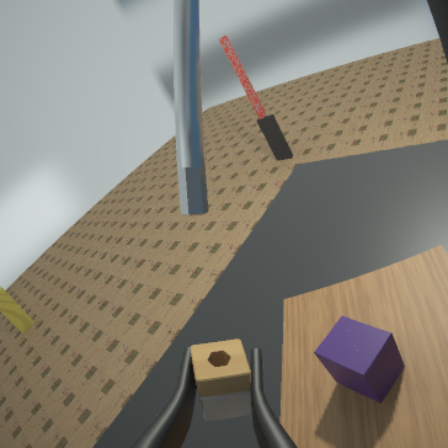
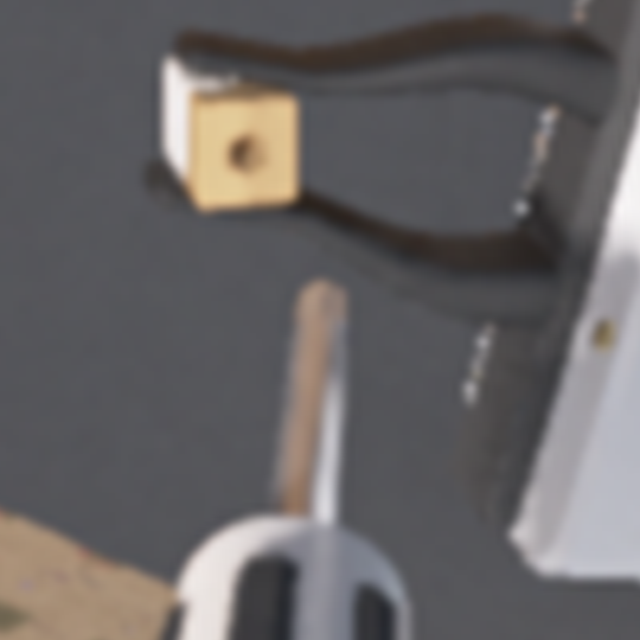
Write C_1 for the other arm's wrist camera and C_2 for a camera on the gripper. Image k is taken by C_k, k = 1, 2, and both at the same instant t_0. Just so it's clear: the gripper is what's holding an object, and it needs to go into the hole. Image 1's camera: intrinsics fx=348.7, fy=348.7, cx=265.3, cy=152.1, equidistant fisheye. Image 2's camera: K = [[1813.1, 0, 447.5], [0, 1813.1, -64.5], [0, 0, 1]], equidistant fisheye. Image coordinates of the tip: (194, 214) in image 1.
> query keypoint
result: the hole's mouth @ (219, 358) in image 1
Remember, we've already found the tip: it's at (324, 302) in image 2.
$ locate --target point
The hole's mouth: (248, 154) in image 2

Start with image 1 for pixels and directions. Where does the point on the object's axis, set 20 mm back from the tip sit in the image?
(188, 120)
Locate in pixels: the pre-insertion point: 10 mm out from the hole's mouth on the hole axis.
(216, 334)
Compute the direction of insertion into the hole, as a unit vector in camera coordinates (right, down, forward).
[-0.01, 0.96, 0.28]
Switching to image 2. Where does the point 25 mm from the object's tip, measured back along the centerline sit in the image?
(313, 402)
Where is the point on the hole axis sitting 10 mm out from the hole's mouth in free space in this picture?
(266, 179)
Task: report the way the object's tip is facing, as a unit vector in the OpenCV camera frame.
[-0.02, -0.22, 0.98]
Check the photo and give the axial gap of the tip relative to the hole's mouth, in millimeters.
44 mm
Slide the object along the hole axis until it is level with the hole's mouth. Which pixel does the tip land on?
(232, 170)
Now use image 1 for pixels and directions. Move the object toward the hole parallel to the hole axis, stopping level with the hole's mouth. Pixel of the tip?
(210, 354)
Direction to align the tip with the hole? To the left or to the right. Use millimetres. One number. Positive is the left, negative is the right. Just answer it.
-2
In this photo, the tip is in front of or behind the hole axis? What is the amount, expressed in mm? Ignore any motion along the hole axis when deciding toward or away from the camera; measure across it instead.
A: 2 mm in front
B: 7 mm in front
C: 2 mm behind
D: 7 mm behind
C
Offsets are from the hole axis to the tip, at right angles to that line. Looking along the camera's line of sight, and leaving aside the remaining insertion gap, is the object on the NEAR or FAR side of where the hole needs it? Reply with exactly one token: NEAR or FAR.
FAR
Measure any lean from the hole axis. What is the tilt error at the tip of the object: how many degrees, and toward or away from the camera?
19° toward the camera
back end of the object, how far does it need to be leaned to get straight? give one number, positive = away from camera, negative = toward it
-19°
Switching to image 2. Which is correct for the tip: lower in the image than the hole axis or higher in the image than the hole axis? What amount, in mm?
Lower, 2 mm
